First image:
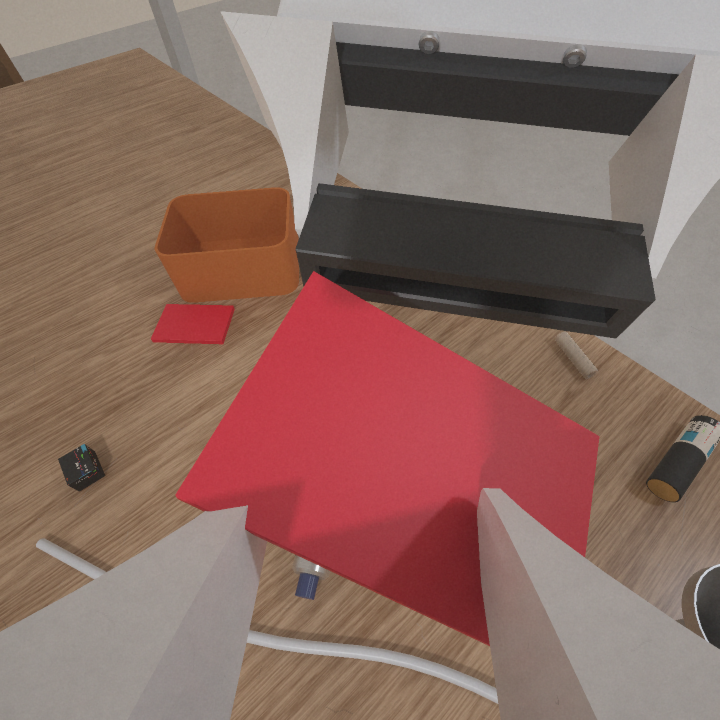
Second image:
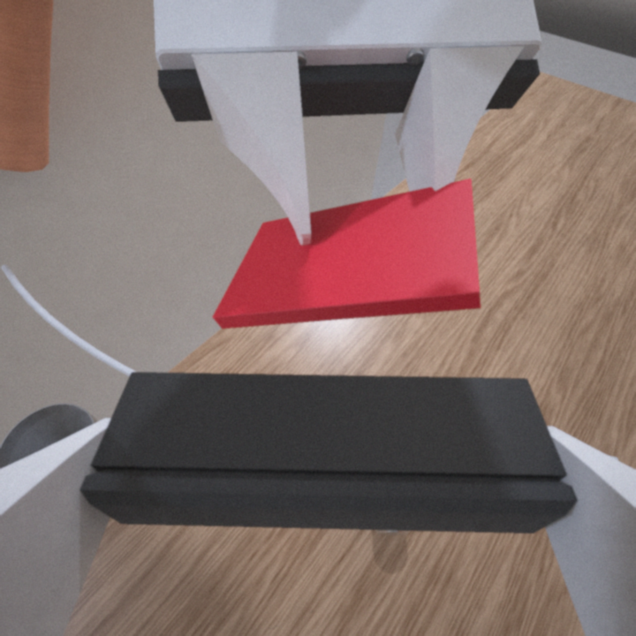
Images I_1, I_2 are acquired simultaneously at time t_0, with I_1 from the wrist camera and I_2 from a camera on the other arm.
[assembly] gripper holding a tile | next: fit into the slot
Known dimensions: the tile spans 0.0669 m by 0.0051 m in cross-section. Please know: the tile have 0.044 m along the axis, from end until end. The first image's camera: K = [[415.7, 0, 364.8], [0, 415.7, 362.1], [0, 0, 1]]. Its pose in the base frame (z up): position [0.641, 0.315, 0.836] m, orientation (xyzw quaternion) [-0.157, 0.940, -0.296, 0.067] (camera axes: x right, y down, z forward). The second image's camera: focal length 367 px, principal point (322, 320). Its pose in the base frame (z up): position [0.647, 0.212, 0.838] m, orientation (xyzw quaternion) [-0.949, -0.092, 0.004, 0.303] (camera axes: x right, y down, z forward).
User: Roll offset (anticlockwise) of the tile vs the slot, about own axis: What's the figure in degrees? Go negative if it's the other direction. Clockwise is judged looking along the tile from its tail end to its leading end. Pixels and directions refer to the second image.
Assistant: -20.5

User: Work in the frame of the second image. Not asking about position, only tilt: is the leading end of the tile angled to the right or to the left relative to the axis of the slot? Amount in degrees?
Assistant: Left, 11.2 deg

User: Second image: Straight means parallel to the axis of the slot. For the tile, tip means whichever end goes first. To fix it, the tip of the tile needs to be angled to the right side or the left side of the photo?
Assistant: It needs to be angled to the right side.

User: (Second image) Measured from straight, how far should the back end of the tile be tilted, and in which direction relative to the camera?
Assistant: 2.5°, away from the camera

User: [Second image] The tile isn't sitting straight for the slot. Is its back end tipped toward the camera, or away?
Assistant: Toward

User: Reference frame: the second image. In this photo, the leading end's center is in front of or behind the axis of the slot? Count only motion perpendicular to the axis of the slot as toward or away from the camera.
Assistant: In front

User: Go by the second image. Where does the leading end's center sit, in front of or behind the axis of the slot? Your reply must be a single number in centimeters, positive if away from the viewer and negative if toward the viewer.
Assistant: -0.4

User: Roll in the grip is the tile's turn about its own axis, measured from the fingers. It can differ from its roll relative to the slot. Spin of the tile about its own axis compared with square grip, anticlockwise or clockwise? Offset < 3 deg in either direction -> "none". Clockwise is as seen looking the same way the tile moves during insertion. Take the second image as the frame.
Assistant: Clockwise
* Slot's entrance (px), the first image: (461, 296)
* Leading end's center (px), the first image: (457, 362)
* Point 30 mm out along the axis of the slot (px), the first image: (449, 417)
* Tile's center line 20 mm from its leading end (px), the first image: (427, 451)
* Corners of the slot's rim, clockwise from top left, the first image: (318, 267), (619, 311), (606, 325), (320, 283)
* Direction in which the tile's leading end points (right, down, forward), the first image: [0.37, -0.80, 0.47]
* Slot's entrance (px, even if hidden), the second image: (327, 394)
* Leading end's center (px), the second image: (328, 313)
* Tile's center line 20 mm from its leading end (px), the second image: (343, 259)
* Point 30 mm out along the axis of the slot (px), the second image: (328, 295)
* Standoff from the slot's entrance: 2.0 cm
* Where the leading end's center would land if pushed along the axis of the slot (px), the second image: (327, 384)
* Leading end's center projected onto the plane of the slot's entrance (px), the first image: (464, 286)

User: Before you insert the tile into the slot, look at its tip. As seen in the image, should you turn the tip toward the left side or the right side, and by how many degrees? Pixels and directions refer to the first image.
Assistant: The left side, 10.7 degrees
